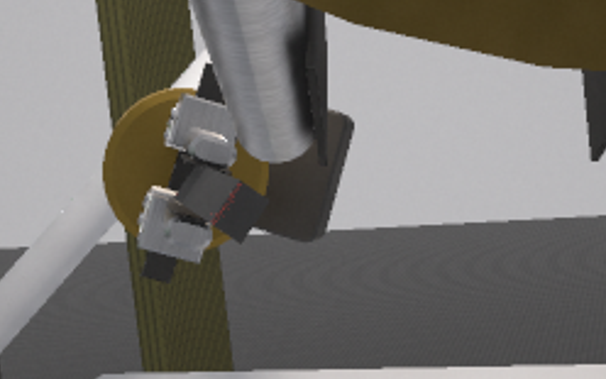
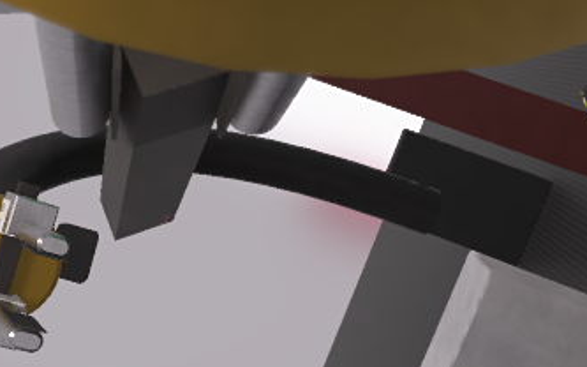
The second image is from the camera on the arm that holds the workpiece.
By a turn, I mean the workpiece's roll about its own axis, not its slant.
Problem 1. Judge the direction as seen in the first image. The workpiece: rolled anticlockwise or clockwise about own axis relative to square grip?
clockwise
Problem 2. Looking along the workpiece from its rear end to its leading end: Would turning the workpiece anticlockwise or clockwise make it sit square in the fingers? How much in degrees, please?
clockwise, 18 degrees
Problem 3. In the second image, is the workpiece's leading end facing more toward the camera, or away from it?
away
